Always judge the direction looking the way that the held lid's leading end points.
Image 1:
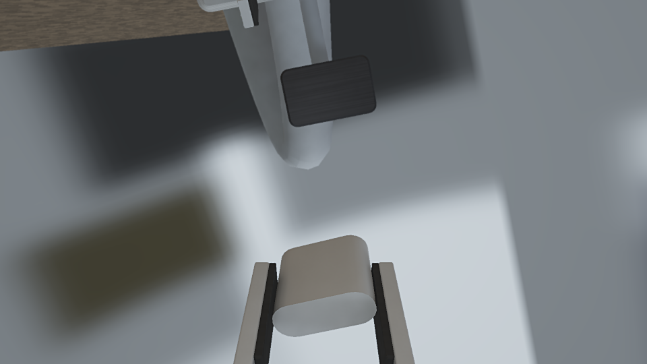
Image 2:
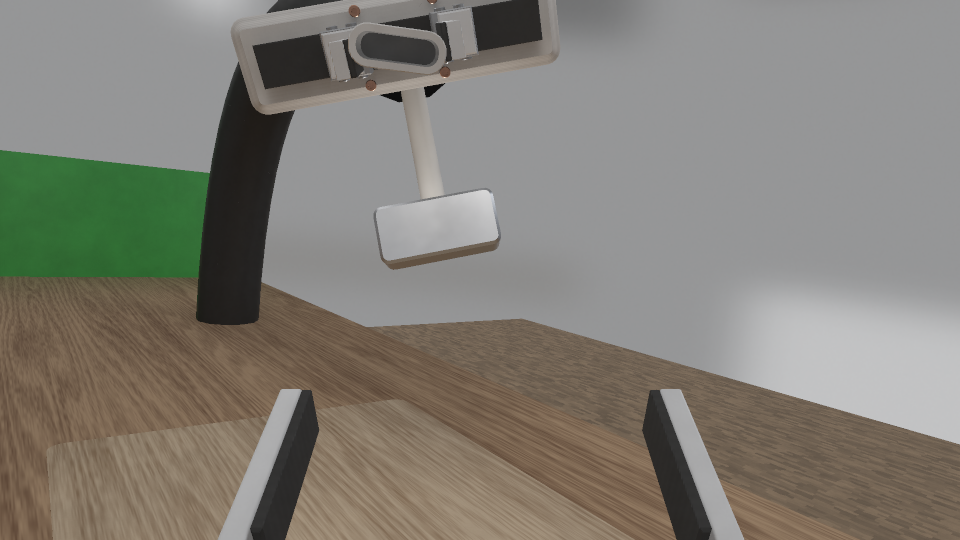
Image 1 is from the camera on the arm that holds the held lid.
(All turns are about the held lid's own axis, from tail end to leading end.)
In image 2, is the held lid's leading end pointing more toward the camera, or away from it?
Toward
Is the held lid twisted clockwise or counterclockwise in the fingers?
Counterclockwise
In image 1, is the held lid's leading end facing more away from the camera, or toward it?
Away
